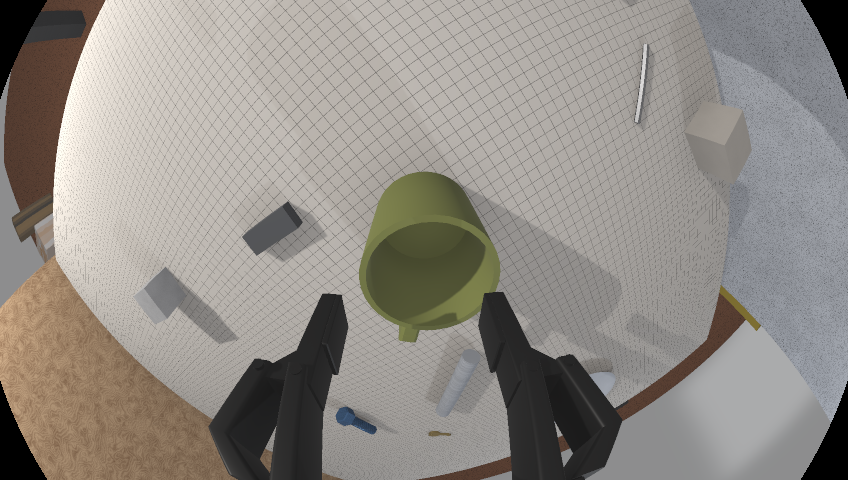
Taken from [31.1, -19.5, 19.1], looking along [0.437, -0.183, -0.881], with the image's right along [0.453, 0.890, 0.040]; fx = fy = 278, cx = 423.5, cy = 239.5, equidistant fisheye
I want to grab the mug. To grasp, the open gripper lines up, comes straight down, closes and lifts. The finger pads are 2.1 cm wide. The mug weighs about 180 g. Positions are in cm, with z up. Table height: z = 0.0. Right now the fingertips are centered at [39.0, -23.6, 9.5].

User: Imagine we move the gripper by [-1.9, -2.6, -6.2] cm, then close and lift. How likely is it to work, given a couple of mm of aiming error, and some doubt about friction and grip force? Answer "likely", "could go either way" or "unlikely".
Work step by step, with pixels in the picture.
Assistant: Open fingertips: [316, 240] and [411, 239]
Their height above the table: 3.3 cm
Way in: clear.
The fingers overlap it by 4.5 cm from their tips.
Width at the pads: 0.4 cm
Once gripped, the pads press on it about 5° from head-on.
Weight: about 180 g
Center of mass: [424, 247], 3.3 cm horizontally from the middle of where it's gripped
The pads can hold that.
Answer: likely

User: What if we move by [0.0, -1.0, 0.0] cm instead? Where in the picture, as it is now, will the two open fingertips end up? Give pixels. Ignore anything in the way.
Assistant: [329, 317] and [461, 317]

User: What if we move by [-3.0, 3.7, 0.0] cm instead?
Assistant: [378, 225] and [537, 225]

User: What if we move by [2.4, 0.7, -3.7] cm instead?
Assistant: [389, 292] and [492, 290]

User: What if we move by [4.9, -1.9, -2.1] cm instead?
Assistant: [373, 347] and [471, 345]

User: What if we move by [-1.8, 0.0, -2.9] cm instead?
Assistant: [336, 251] and [457, 250]

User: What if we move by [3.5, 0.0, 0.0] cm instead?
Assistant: [384, 353] and [500, 348]

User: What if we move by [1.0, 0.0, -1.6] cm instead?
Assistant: [361, 303] and [480, 301]

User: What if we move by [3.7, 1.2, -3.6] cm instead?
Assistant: [406, 305] and [504, 302]
